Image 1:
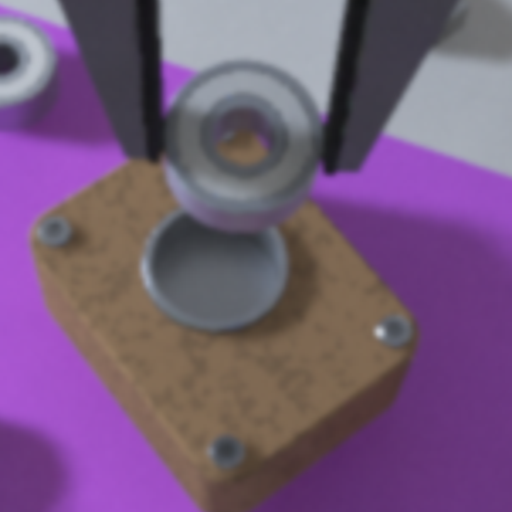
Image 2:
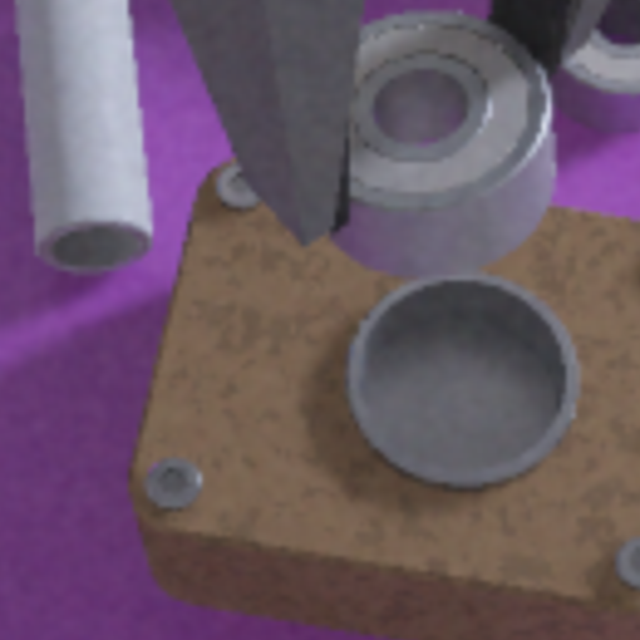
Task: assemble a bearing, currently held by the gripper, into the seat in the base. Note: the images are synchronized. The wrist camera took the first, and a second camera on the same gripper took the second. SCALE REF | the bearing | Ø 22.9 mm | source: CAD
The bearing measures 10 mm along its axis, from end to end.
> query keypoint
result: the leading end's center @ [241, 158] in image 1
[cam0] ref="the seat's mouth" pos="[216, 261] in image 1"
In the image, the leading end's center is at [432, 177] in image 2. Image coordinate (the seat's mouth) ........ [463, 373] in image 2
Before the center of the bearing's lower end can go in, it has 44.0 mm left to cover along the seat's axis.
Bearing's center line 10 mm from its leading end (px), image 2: [421, 109]

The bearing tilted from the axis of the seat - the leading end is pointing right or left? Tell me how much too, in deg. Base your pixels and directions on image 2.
Right, 9°

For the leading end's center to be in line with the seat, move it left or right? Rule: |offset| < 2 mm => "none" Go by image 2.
Right

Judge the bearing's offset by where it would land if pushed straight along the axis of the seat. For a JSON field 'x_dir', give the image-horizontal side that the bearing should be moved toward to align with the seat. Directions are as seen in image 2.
right
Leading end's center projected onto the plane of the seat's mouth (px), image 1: [233, 284]

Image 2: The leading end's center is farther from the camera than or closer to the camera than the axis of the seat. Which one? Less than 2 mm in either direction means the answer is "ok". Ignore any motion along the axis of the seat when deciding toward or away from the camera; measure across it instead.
ok
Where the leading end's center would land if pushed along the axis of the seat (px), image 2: [415, 364]
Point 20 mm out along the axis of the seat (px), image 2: [474, 297]
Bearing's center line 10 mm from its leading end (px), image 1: [244, 135]
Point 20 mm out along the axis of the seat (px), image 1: [217, 209]

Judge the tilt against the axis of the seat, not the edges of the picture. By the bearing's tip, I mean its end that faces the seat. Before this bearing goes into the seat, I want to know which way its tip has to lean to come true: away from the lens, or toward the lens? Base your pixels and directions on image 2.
Away from the lens
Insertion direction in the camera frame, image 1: [-0.06, 0.41, 0.91]

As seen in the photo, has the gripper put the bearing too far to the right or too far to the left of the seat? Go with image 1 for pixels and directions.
It has put it too far to the right.

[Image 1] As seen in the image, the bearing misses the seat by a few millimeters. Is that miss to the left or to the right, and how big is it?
To the right, 3.4 mm
